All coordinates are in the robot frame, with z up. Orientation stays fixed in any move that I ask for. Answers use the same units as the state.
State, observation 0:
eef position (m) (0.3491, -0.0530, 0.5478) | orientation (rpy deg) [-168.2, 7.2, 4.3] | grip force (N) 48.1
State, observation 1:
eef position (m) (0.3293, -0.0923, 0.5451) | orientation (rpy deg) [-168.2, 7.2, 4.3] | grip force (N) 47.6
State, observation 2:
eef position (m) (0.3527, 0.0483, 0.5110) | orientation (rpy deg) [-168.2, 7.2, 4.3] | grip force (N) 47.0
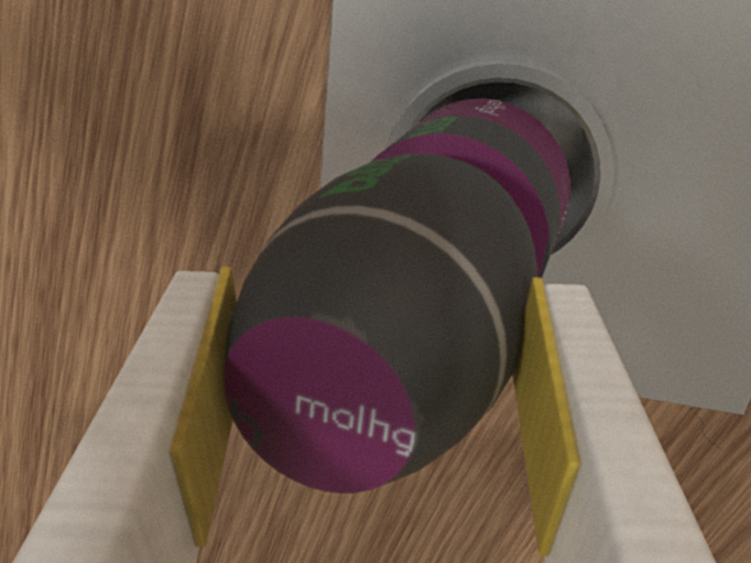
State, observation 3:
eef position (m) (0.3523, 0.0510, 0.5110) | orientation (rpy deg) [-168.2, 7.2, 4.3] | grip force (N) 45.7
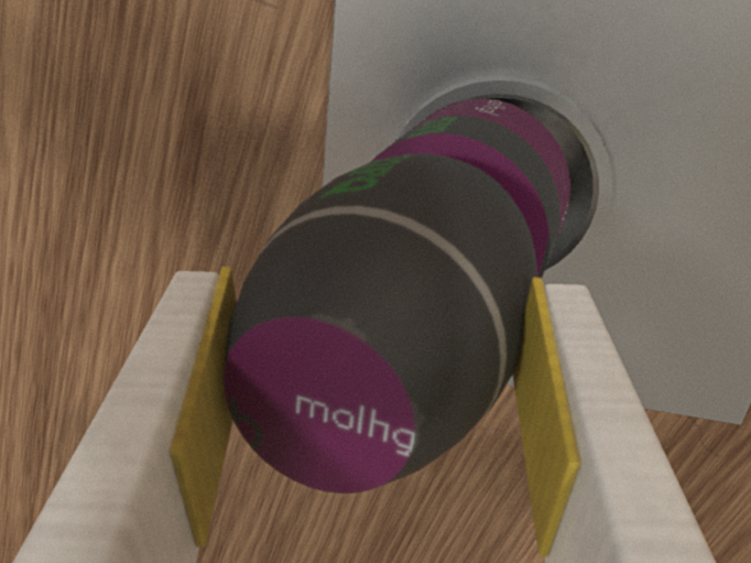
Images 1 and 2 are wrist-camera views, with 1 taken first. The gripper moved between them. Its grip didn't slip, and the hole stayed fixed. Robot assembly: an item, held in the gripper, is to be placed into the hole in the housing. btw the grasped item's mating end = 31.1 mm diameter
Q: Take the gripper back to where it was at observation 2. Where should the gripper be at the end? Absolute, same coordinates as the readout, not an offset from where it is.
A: (0.3527, 0.0483, 0.5110)

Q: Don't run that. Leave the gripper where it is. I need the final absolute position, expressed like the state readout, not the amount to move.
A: (0.3523, 0.0510, 0.5110)
